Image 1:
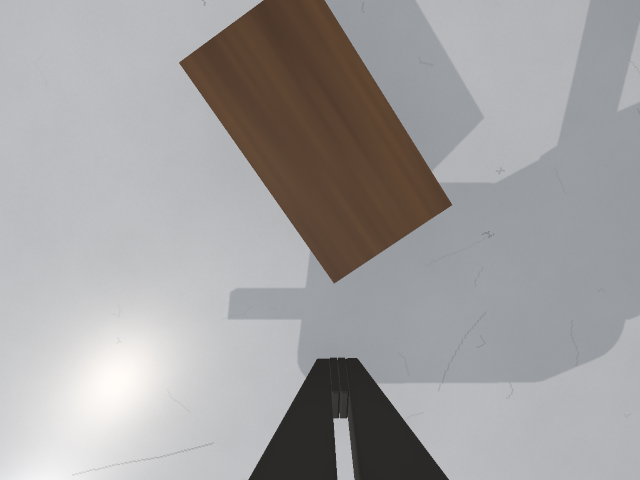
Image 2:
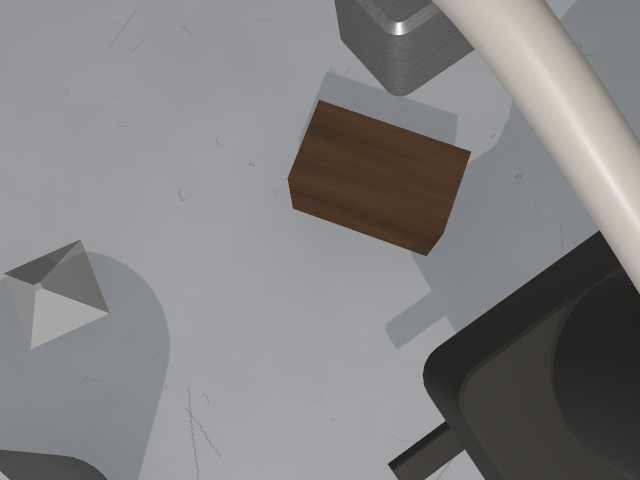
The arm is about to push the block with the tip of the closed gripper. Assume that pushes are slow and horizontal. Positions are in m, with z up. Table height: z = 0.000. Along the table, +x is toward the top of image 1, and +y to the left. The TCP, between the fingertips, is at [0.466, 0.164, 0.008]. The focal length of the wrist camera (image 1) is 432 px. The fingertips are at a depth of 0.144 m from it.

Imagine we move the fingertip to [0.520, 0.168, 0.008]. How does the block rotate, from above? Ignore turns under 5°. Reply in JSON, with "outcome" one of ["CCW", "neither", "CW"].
{"outcome": "neither"}
